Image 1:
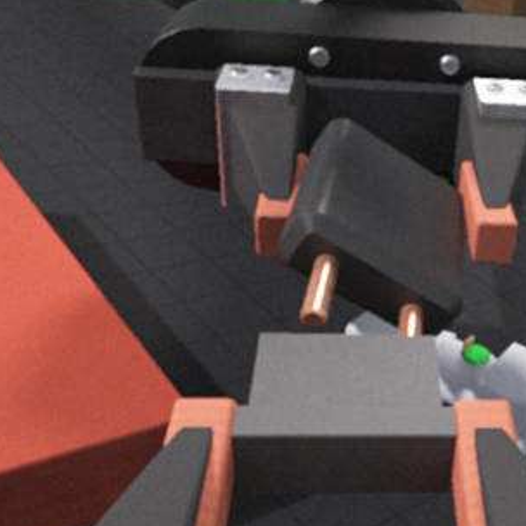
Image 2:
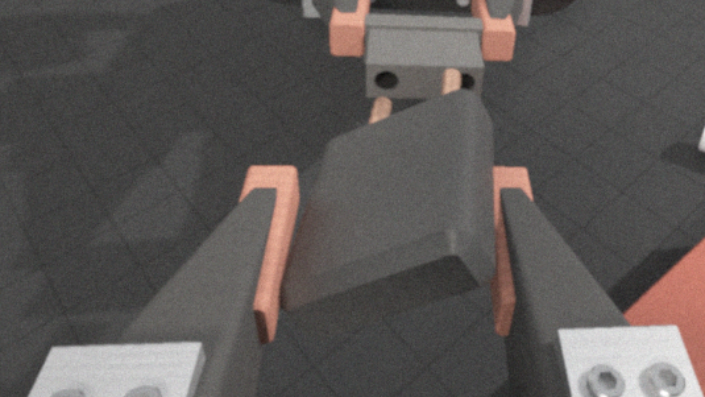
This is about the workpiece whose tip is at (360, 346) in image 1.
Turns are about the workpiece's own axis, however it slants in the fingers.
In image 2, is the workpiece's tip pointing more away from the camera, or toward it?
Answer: Away
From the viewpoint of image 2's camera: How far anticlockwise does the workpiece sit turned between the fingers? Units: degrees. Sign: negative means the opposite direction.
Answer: 31
